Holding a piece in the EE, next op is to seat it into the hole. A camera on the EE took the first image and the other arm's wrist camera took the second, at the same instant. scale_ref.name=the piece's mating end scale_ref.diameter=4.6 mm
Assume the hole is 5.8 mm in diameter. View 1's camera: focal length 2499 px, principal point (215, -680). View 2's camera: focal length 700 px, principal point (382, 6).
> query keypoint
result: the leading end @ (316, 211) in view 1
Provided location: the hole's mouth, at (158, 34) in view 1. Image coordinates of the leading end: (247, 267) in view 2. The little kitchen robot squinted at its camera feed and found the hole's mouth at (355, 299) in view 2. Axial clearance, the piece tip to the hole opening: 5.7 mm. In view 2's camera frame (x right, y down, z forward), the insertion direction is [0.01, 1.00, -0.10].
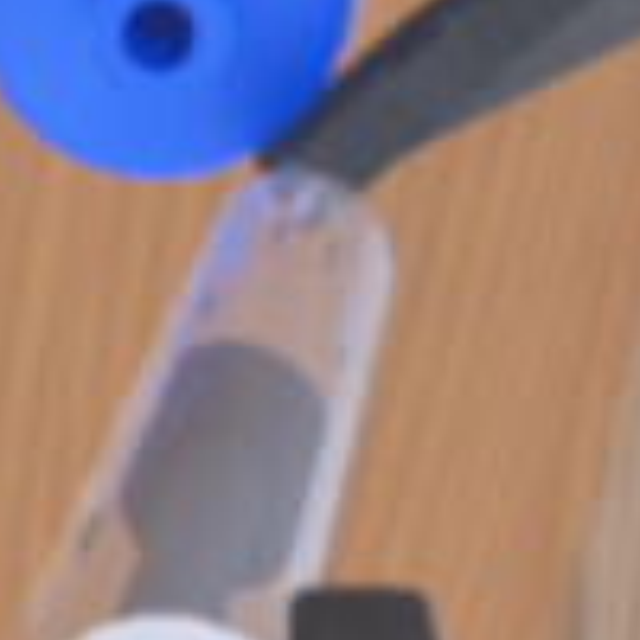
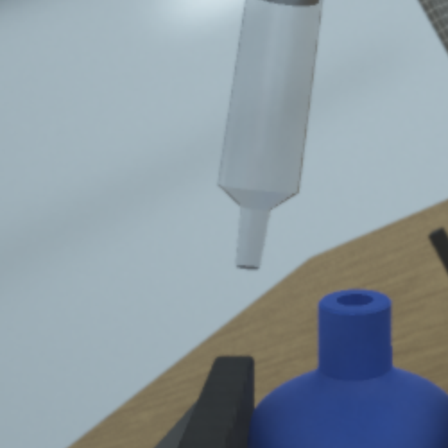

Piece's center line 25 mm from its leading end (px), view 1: (273, 331)
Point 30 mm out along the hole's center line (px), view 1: (159, 151)
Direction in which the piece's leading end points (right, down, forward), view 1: [0.15, 0.04, 0.99]
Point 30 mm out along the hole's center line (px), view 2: (353, 105)
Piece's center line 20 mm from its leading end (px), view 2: (265, 135)
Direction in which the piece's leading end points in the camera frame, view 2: [-0.10, 0.97, -0.23]
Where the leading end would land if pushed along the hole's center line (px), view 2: (247, 306)
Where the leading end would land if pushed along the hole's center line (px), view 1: (311, 187)
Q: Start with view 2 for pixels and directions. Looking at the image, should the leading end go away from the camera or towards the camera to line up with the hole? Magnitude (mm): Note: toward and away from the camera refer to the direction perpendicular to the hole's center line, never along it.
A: 1 mm away
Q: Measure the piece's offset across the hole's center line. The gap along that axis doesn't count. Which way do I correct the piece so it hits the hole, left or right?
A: right
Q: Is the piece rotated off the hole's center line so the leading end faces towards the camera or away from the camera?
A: Towards
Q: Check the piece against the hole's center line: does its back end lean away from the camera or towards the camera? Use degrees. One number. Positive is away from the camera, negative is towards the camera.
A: 7
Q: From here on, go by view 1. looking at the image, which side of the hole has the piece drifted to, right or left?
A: right
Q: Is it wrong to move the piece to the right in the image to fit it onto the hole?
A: Yes
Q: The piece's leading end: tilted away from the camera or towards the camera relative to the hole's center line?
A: Away
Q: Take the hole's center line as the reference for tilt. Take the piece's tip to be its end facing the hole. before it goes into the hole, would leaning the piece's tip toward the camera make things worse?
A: no
